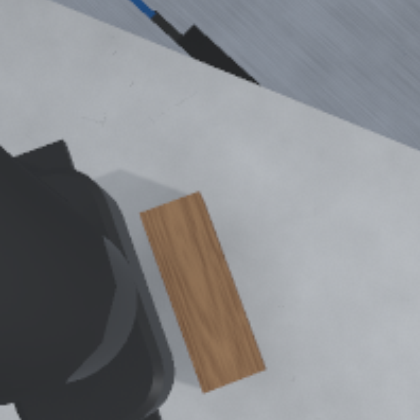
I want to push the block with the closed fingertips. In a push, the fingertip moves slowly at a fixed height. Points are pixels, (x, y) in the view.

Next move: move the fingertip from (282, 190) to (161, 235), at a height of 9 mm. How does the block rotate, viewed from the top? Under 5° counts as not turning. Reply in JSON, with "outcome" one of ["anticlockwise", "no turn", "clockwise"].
{"outcome": "anticlockwise"}
